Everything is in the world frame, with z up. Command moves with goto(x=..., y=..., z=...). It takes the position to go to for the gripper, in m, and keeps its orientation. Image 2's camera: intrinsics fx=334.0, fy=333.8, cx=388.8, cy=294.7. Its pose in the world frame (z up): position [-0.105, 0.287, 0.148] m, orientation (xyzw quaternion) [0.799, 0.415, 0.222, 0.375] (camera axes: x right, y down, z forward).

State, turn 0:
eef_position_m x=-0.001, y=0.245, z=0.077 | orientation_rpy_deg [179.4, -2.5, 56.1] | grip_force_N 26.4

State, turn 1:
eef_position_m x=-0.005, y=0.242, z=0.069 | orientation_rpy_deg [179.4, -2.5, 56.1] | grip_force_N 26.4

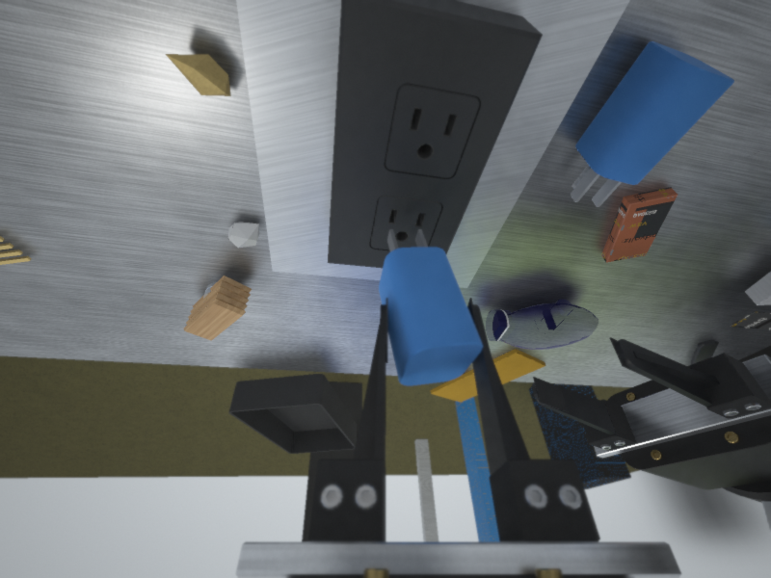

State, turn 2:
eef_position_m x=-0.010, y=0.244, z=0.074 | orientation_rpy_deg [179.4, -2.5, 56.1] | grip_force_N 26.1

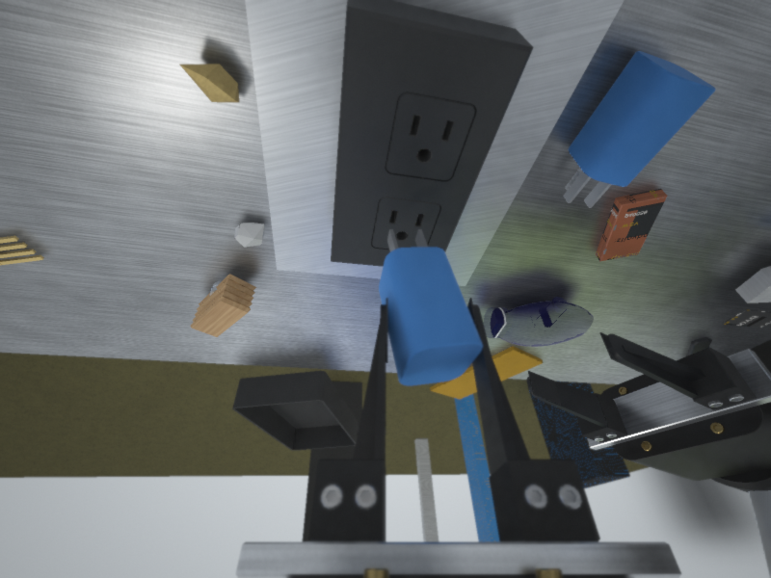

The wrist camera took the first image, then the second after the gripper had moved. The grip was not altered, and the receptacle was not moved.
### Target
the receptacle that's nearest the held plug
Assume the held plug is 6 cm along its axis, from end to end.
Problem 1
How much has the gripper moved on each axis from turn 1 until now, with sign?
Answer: x=-0.005, y=0.002, z=0.005
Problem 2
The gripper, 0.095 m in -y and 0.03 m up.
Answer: goto(x=-0.010, y=0.149, z=0.104)
